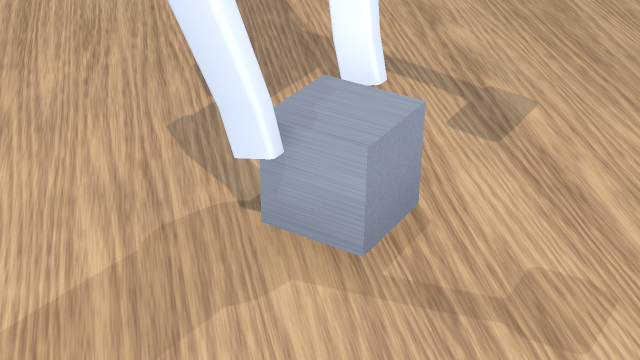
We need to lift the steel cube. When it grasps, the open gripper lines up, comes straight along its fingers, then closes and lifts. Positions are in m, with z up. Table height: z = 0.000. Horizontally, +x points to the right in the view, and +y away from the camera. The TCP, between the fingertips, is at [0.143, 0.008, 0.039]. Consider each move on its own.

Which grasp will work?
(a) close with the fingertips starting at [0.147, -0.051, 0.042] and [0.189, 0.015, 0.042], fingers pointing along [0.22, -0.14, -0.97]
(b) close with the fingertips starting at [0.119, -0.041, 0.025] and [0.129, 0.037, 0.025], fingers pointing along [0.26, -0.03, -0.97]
(a)

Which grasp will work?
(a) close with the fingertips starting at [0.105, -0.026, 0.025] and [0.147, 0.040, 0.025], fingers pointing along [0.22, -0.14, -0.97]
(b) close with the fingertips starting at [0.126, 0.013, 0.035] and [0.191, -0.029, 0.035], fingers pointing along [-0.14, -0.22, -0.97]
(b)

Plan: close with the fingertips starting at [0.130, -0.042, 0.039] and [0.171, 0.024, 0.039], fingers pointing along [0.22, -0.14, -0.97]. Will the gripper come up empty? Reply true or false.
false

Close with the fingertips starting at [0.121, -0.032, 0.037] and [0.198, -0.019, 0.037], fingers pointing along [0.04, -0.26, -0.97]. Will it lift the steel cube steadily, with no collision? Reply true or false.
false

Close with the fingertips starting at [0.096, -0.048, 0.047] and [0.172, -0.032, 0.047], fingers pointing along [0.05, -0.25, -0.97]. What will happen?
A finger hits the steel cube on the way in.

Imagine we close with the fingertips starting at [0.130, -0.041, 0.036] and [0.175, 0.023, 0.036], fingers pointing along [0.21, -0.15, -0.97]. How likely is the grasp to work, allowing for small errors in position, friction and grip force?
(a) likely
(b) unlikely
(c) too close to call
a
